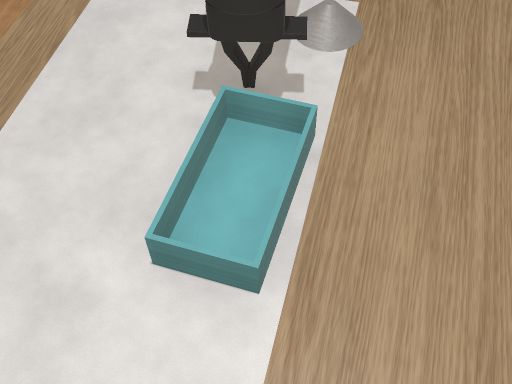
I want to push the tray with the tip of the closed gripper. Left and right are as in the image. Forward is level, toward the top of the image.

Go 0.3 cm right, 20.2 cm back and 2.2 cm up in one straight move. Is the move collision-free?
No
